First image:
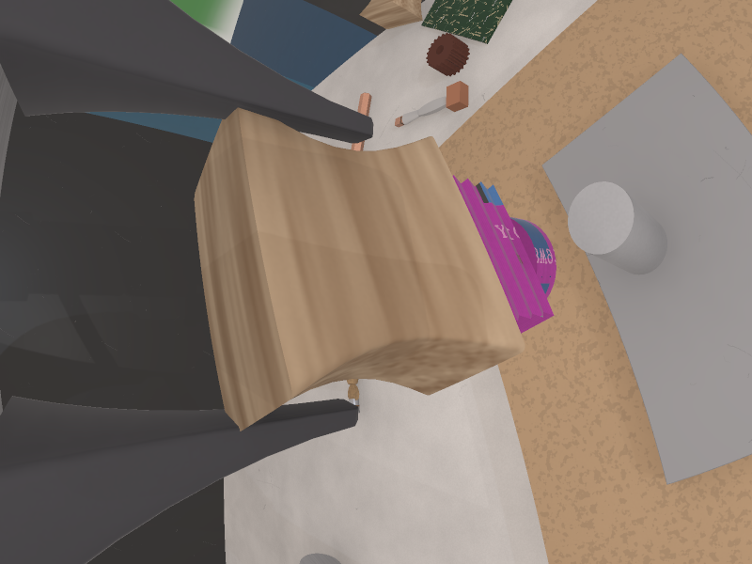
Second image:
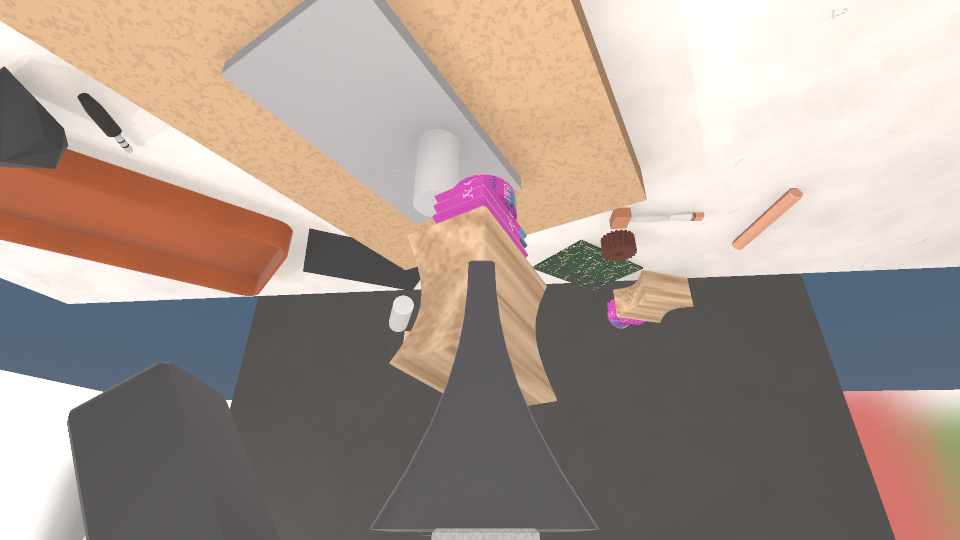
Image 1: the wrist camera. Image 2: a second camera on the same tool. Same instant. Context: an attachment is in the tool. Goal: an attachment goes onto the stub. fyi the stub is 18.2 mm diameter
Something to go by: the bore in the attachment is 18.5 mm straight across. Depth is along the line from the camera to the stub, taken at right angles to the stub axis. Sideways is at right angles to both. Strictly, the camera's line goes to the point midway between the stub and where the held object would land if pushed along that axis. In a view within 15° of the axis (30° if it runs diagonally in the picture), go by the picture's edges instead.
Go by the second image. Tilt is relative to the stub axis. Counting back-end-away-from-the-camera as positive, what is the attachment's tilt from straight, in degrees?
-8 degrees
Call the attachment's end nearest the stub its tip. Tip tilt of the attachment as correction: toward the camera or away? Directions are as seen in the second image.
As correction, the tip should be tilted 8° toward the camera.
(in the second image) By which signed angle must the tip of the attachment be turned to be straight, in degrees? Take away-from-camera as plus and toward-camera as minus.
-8°
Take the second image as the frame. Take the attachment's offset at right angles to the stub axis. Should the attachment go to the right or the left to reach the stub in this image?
The left
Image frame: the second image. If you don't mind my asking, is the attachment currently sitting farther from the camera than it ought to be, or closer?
closer
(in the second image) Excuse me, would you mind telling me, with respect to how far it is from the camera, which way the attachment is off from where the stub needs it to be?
Too near the camera
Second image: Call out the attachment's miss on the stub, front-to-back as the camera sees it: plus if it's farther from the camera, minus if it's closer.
-14.9 mm
